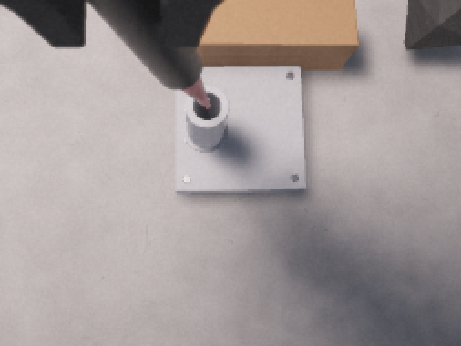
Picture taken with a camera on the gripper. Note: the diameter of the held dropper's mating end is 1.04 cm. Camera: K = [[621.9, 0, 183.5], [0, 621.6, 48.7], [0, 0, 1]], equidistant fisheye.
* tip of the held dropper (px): (207, 105)
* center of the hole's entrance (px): (207, 106)
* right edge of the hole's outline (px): (221, 106)
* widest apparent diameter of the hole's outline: 29 px
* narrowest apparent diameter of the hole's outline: 28 px
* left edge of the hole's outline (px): (192, 106)
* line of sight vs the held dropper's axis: 16.0°
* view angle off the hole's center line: 12.7°

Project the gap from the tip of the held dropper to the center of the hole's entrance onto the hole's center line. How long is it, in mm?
Unclear when looking along the axis: roughly 0 to 20 mm. A side view would settle it.
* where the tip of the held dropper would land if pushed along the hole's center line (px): (206, 114)
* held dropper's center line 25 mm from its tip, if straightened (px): (208, 89)
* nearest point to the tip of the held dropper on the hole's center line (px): (207, 96)

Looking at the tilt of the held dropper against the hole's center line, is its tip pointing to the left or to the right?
right

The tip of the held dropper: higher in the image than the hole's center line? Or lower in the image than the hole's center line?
lower

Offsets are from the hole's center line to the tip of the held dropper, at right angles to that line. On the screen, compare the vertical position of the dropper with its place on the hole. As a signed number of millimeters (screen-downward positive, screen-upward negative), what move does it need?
-3.5 mm

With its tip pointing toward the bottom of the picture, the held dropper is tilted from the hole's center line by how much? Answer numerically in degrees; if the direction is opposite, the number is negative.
0.4

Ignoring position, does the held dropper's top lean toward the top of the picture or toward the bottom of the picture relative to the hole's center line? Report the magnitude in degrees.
0.4° up
